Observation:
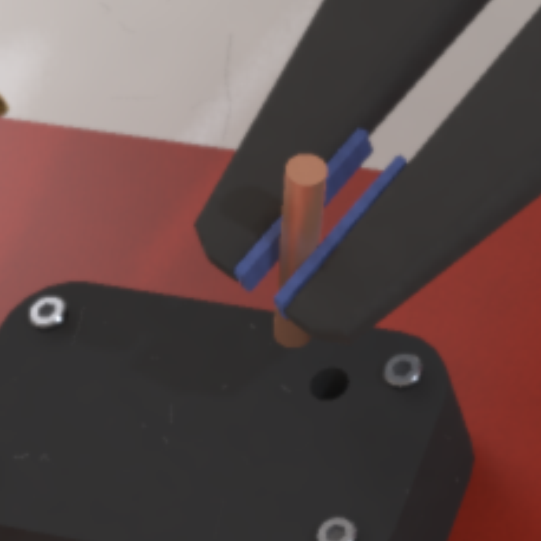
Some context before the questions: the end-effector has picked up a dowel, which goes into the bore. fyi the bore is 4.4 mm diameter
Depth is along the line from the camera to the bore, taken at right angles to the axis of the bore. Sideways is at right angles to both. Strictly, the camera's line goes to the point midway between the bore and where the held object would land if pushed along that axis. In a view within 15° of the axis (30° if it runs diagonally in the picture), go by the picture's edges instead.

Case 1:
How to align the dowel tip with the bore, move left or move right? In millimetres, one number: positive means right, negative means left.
1.5
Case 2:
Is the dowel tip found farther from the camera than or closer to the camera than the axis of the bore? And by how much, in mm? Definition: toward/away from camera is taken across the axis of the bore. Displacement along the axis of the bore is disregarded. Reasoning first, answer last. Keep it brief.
Bottom at (292, 332), bore at (329, 384)
Gap along the axis ≈ 7.7 mm
Pushed straight in, it lands at (309, 372)
Its miss has a component of 18.4 px farther from the camera
Scale that way ≈ 7.22 px/mm
Offset = 18.4 / 7.22 = 2.5 mm
So: Farther, 2.5 mm
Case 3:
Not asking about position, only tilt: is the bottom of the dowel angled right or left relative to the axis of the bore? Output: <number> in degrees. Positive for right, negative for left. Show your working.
Bottom at (292, 332)
20 mm back along its center line: (302, 214)
If it were straight, that would be at (244, 218)
The difference has a component of 55.5 px right
At about 10.02 px/mm, that's 55.5 / 10.02 = 5.5 mm
Its upper end leans asin(5.5 / 20) = 16° that way, so its bottom points left
So: -16
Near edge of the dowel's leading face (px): (298, 347)
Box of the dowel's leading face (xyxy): [273, 317, 311, 347]
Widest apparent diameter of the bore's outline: 41 px
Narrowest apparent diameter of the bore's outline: 32 px
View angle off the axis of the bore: 37°
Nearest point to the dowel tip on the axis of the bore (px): (312, 344)
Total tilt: 17°
